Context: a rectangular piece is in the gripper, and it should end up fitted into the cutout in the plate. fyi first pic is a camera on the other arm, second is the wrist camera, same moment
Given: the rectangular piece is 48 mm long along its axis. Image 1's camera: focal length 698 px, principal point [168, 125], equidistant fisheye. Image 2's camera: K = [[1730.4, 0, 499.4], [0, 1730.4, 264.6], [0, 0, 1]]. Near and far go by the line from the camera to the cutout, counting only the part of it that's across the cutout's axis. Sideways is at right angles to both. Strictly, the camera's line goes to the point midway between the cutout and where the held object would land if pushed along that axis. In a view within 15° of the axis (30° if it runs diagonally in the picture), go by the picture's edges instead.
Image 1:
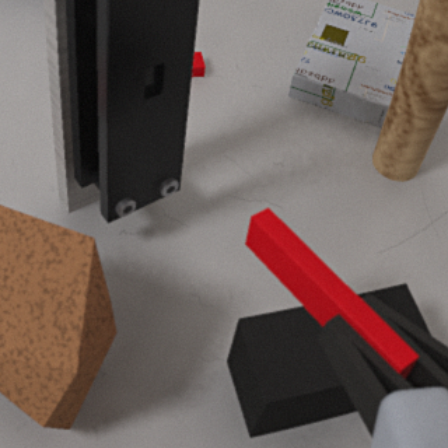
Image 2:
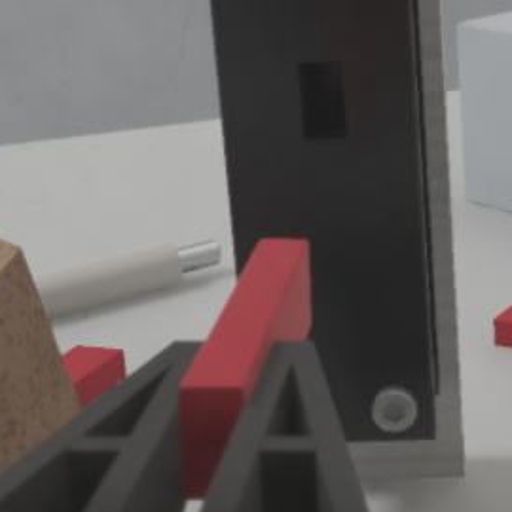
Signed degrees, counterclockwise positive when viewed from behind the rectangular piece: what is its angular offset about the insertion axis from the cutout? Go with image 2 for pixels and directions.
-2
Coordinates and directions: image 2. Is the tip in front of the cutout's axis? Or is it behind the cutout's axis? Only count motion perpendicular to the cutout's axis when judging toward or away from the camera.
Behind
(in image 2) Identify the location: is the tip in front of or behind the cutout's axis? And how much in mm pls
9.3 mm behind
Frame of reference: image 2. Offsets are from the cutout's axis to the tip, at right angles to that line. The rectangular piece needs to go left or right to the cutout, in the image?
Left
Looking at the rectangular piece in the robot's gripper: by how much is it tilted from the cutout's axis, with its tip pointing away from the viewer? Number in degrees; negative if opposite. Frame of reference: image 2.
3
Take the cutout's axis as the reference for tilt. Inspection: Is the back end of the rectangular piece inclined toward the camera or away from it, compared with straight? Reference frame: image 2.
The back end is inclined 3° toward the camera.
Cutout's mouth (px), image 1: [154, 81]
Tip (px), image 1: [256, 226]
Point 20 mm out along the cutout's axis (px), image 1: [199, 128]
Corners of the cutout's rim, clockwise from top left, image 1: [145, 69], [165, 62], [162, 93], [144, 100]
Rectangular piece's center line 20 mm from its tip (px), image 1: [313, 284]
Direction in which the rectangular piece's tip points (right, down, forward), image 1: [-0.55, -0.56, 0.62]
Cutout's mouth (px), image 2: [322, 101]
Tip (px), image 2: [285, 283]
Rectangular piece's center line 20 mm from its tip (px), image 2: [260, 339]
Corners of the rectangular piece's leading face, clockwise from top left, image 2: [258, 239], [308, 239], [311, 327], [262, 327]
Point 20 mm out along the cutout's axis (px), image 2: [306, 138]
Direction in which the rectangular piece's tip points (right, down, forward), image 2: [0.00, -0.27, 0.96]
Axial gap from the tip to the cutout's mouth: 45.0 mm
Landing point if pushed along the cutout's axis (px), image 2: [324, 173]
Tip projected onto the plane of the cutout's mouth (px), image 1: [151, 111]
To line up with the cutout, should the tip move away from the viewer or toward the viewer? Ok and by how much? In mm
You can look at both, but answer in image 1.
8.1 mm toward
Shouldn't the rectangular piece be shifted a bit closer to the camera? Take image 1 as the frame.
Yes
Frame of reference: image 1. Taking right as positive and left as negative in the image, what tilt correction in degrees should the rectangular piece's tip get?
2°
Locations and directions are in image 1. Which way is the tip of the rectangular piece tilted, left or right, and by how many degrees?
Left, 2 degrees
